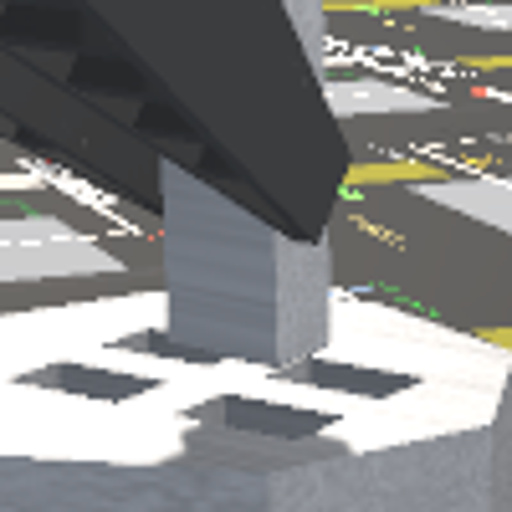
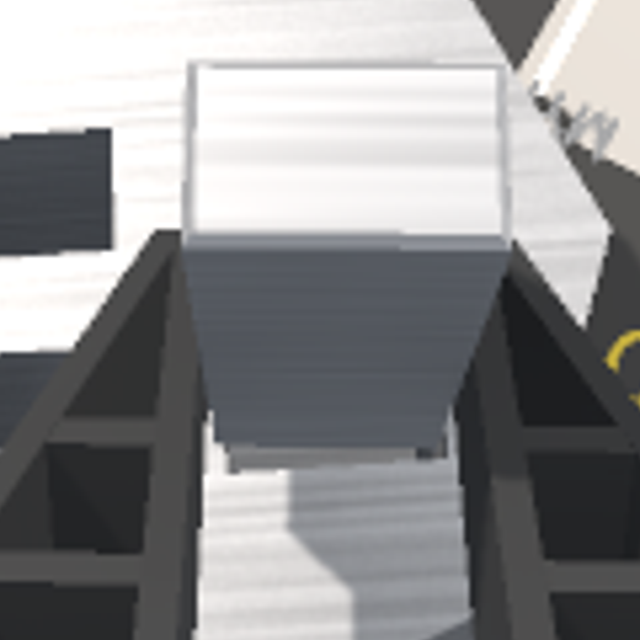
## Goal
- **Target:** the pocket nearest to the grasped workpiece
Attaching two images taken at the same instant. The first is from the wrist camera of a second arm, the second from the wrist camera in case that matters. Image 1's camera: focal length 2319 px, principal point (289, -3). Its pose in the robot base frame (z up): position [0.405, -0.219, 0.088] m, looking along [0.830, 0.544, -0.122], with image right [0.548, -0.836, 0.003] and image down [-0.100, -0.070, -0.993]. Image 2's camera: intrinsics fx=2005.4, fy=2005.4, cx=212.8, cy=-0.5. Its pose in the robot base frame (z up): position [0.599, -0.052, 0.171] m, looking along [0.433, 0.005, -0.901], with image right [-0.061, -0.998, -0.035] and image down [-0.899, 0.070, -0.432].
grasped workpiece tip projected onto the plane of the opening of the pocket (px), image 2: (323, 410)
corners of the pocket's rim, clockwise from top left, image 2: (217, 338), (434, 323), (449, 458), (226, 474)
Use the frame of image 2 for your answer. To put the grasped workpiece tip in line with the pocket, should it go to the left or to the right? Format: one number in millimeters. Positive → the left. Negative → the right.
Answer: -1
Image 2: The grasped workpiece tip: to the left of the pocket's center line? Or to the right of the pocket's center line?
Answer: left
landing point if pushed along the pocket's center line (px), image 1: (248, 417)
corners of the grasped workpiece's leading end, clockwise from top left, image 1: (175, 346), (222, 327), (323, 349), (277, 369)
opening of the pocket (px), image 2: (331, 397)
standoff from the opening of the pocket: 9 mm
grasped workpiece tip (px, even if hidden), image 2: (325, 383)
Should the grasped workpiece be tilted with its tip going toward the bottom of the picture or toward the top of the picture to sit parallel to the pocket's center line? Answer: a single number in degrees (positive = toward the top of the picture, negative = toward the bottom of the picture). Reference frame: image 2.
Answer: -3
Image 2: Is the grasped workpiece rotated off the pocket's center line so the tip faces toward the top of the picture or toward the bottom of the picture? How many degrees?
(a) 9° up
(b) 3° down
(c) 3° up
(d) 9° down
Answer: c
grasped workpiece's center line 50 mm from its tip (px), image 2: (341, 204)
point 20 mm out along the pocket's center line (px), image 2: (336, 332)
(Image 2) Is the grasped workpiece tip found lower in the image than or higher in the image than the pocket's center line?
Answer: lower
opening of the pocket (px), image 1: (258, 416)
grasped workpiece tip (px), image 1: (249, 347)
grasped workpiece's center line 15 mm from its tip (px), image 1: (245, 232)
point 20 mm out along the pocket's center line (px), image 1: (259, 261)
